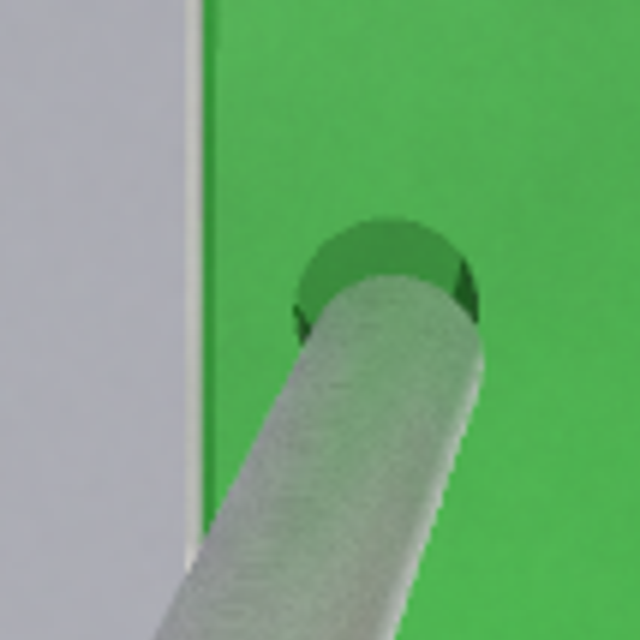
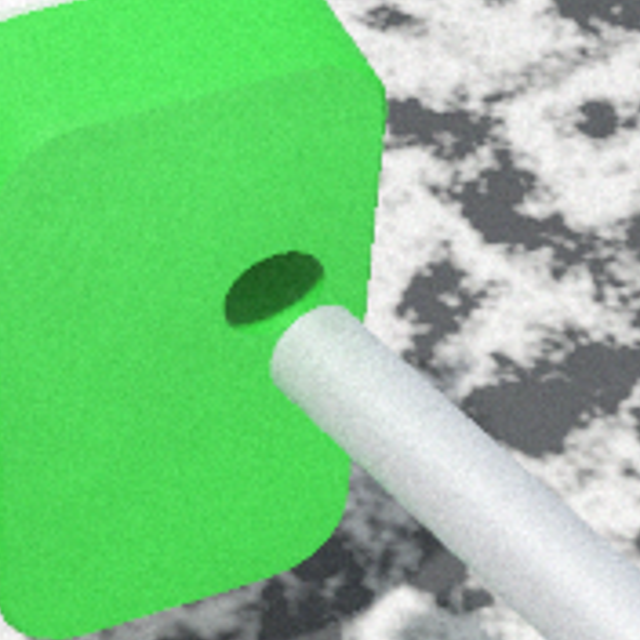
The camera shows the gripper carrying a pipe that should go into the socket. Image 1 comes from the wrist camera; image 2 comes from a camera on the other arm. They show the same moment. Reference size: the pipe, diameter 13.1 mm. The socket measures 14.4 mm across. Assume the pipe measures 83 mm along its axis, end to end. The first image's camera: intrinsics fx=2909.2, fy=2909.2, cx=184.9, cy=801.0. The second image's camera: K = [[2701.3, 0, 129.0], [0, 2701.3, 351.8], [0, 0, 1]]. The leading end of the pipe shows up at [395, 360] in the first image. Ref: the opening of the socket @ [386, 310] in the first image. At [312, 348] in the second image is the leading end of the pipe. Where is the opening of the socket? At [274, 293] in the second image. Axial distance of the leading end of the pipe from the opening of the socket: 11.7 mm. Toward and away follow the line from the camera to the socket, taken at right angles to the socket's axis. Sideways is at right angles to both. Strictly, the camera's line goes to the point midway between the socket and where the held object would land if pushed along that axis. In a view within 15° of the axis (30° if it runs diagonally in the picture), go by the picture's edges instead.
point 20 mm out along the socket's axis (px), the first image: [404, 373]
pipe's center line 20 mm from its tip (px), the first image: [354, 456]
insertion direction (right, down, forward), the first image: [0.00, -0.38, 0.92]
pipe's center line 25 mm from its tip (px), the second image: [435, 461]
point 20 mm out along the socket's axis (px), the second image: [339, 400]
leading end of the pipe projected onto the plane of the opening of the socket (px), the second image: [275, 287]
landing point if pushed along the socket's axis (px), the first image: [385, 324]
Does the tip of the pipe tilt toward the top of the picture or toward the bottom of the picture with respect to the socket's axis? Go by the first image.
up
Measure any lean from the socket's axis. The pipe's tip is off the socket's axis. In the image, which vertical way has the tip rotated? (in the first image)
Up
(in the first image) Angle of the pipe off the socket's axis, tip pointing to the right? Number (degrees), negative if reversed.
12
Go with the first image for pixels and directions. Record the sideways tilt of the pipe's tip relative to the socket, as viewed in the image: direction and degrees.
Right, 12°
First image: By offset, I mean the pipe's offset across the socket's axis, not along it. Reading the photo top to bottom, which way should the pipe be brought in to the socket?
Toward the top
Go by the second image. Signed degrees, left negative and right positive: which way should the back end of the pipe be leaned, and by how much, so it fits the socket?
-13°
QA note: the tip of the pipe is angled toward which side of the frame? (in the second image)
Left
